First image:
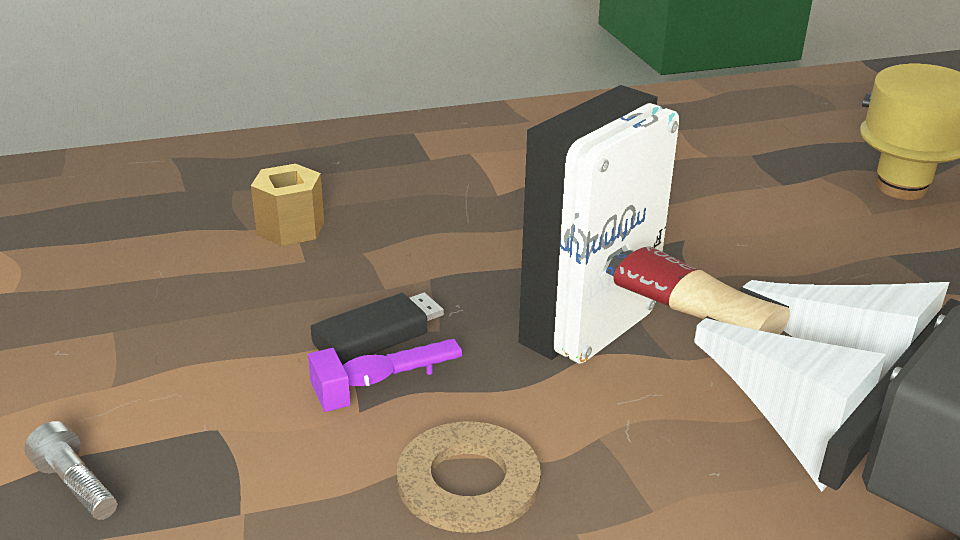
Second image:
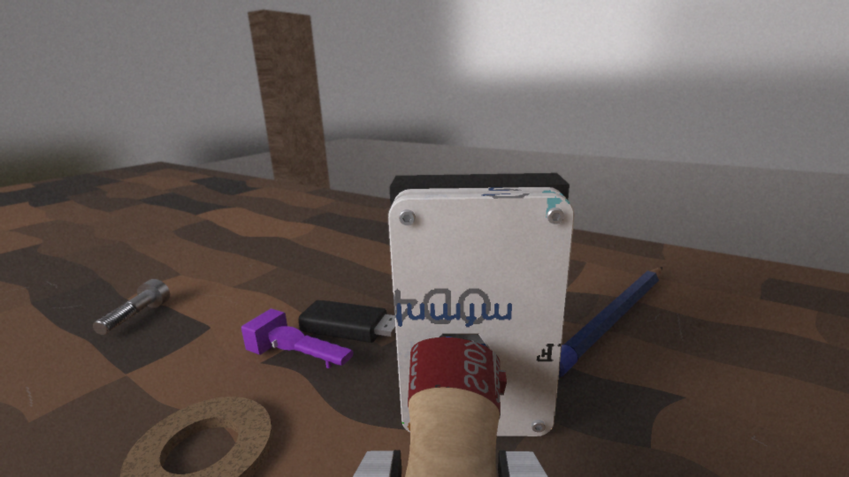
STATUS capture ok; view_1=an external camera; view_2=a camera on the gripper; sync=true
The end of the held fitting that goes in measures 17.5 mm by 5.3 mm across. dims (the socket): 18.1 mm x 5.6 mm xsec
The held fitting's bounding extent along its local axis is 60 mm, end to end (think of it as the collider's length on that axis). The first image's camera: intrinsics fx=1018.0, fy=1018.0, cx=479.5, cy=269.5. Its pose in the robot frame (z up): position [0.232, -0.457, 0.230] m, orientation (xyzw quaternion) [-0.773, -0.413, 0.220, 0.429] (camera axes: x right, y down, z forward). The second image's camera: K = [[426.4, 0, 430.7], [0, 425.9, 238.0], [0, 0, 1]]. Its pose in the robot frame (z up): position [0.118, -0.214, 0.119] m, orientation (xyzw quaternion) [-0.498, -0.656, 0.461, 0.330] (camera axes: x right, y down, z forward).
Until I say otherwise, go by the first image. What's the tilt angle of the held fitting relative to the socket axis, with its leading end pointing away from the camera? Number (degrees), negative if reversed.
1.4

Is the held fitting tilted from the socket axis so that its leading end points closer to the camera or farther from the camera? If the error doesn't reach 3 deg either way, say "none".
none

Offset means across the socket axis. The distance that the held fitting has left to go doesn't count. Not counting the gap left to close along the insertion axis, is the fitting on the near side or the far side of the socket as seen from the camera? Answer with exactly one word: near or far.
near

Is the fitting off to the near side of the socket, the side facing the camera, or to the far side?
near

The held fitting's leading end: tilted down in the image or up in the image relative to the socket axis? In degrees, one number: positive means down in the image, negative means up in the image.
-0.5

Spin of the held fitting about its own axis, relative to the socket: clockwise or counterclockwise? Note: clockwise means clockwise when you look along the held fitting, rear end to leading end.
Clockwise

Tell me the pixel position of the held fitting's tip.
(620, 259)

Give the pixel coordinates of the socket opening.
(617, 257)

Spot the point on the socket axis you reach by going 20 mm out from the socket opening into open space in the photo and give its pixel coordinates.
(665, 278)

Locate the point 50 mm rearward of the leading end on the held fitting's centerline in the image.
(744, 315)

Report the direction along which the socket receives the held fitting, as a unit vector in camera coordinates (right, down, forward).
[-0.75, -0.36, 0.56]

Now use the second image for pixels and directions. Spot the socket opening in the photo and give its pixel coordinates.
(460, 342)

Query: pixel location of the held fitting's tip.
(455, 344)

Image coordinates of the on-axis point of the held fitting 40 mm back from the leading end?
(452, 447)

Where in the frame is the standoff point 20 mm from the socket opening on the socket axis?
(462, 385)

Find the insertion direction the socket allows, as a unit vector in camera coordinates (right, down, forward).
[0.04, -0.36, 0.93]

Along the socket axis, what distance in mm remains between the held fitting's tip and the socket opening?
2.3 mm

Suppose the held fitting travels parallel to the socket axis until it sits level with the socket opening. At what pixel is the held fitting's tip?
(455, 340)

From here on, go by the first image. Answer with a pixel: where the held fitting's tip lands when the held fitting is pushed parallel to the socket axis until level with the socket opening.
(615, 257)

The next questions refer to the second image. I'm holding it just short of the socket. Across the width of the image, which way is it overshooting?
To the left.

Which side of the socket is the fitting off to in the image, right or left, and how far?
Left, 1.7 mm
